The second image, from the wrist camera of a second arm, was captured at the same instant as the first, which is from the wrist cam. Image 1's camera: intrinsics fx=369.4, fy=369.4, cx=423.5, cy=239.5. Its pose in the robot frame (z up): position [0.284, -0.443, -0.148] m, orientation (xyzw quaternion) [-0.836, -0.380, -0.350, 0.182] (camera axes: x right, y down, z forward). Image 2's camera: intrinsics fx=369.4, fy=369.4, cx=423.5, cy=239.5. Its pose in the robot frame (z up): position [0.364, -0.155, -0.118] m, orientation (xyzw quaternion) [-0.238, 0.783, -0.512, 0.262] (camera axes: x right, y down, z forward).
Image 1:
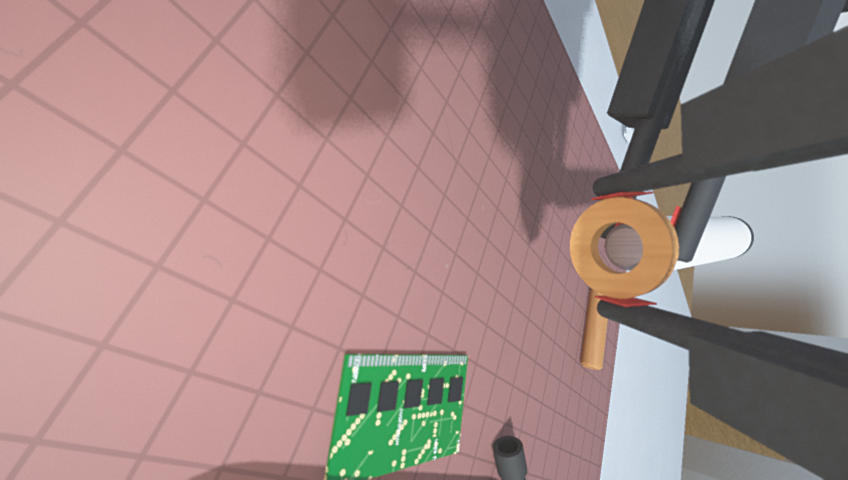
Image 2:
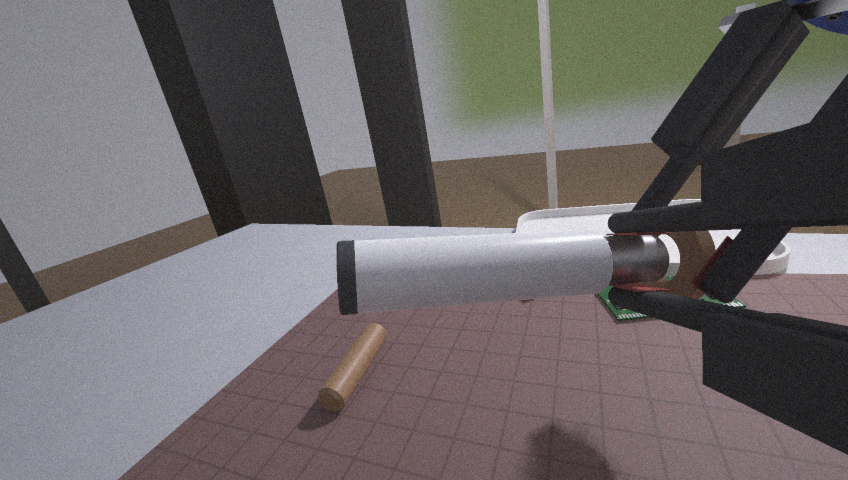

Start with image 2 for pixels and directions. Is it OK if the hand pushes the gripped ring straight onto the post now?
Yes. It's lined up and straight, so slide it straight on.
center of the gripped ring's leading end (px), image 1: (622, 247)
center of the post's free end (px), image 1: (625, 247)
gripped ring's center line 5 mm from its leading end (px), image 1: (616, 247)
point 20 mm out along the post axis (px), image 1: (599, 249)
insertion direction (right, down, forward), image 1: [0.81, -0.04, 0.59]
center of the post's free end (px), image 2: (653, 257)
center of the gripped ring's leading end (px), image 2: (658, 257)
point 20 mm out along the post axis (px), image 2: (694, 254)
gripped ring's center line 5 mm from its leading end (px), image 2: (668, 256)
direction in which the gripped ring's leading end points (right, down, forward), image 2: [-0.98, 0.05, -0.18]
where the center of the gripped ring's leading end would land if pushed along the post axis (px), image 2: (653, 257)
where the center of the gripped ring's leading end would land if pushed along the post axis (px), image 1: (625, 247)
